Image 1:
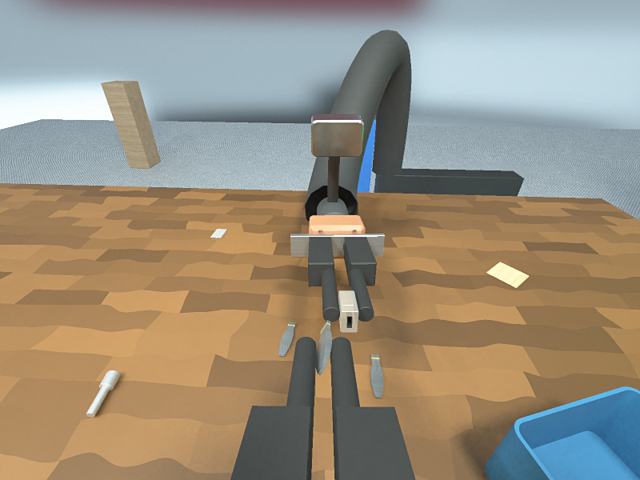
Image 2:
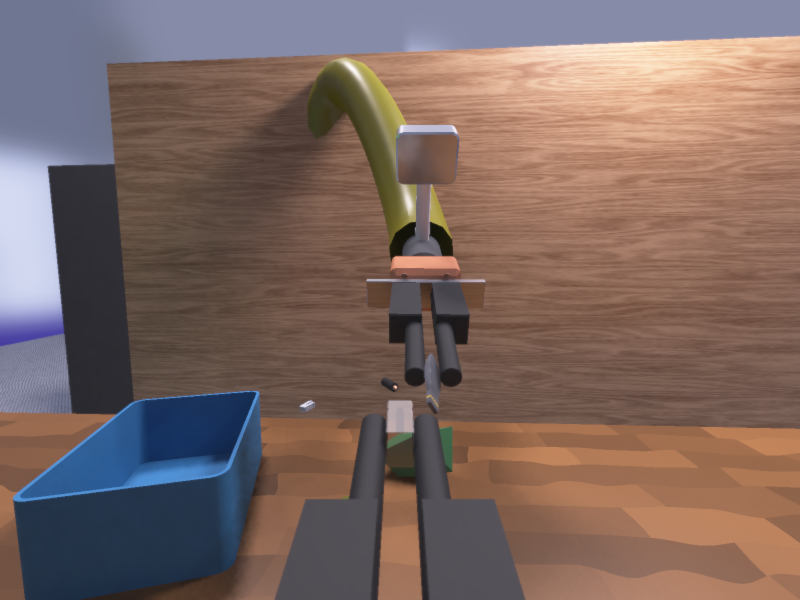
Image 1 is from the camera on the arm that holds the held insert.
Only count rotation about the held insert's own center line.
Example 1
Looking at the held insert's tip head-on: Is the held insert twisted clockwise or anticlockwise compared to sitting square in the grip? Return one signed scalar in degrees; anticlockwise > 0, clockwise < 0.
30.8
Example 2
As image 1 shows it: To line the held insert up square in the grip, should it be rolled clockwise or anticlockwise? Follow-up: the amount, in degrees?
Anticlockwise, 30.8 degrees
